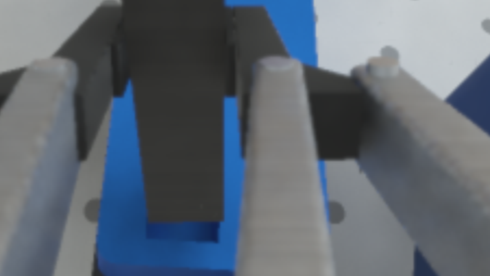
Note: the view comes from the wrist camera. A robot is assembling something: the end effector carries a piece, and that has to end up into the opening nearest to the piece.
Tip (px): x=187, y=191
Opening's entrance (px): x=184, y=204
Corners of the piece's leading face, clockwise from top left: x=153, y=162, x=223, y=162, x=223, y=222, x=148, y=222
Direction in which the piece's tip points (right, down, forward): [0.00, 0.77, 0.64]
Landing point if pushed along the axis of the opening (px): x=183, y=204
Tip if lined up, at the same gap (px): x=188, y=191

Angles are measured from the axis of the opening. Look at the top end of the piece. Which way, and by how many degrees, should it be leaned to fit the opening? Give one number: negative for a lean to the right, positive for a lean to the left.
-13°

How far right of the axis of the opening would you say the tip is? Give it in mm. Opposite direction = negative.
-0.3

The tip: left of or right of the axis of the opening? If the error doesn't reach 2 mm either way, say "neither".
neither

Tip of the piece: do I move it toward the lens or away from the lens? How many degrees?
Away from the lens, 16°
